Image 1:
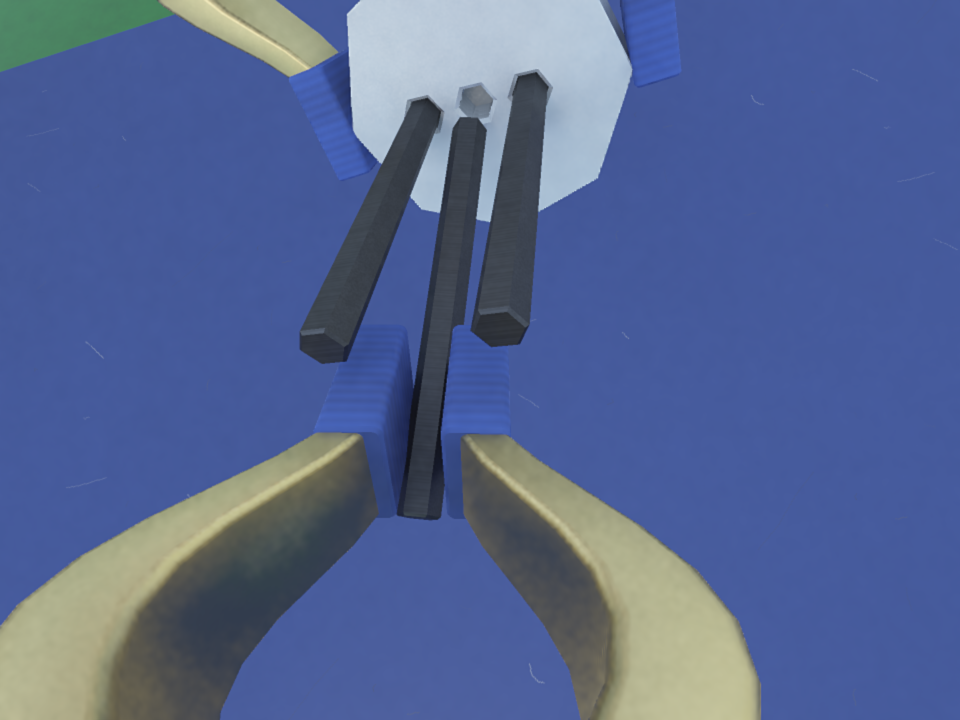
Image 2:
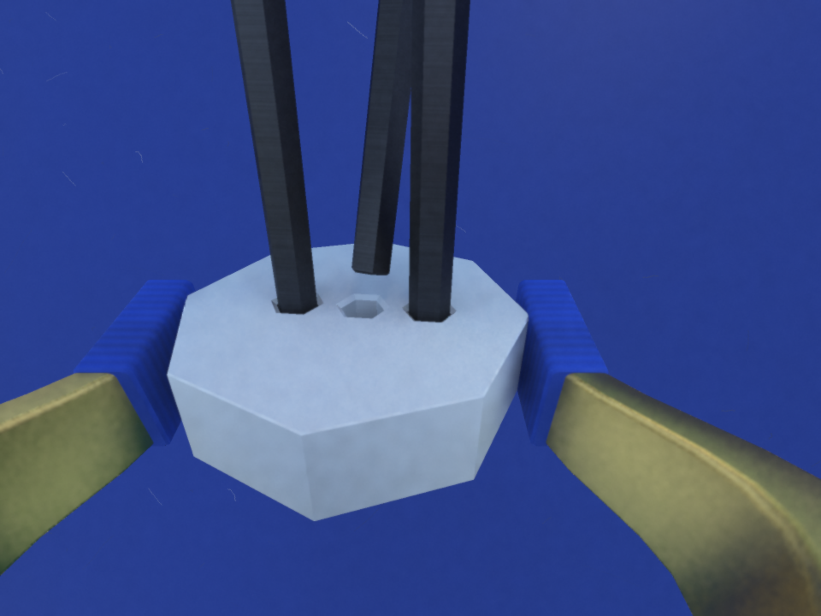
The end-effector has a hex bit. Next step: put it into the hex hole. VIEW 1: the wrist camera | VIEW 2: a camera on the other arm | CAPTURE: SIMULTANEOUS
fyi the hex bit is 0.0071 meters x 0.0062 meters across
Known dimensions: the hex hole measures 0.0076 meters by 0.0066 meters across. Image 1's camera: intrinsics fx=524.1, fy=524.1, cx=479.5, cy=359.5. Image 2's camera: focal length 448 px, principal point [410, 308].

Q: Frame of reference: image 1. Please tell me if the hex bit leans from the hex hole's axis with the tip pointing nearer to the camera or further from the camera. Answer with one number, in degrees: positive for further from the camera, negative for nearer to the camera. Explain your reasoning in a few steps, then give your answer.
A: If it were straight, the hex bit would be seen about 25° from end-on
It's seen about 45° from end-on
Its tail end leans 45 - 25 = 20° further from the camera, so its tip points nearer to the camera
Answer: -20

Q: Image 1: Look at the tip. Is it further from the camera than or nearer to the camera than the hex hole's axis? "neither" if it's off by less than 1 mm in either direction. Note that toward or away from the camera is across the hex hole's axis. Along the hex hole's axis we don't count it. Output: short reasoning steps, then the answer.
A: Image 1: tip at [469, 127], hex hole at [475, 105]
Image 2: tip at [370, 272], hex hole at [362, 305]
Let g be the gap along the axis, d the offset away from image 1's camera, and s the offset to the right in image 1
s ≈ 0.2 mm
In image 1 it looks 4.3 mm out along the axis: 0.39 g + 0.92 d = 4.3
In image 2 it looks 5.5 mm out along the axis: 0.87 g + 0.36 d + 0.34 s = 5.5
Solving: g = 5.2 mm, d = 2.5 mm
Answer: further

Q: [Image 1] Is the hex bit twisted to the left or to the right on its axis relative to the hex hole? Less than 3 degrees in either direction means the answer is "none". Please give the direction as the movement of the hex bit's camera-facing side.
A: right

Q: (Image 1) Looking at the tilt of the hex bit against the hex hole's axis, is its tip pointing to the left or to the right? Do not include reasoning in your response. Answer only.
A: left
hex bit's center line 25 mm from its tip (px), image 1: [456, 229]
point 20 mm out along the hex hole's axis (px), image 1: [462, 150]
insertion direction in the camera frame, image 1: [0.12, -0.74, 0.67]
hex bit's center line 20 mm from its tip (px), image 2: [383, 151]
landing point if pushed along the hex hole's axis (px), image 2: [371, 299]
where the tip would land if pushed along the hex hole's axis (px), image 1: [473, 116]

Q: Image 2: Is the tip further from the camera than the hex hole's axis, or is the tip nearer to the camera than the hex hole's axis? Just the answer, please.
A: further

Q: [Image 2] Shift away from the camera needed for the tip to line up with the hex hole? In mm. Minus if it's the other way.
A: -1.9

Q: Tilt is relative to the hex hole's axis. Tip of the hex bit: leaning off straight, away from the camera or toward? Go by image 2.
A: Toward
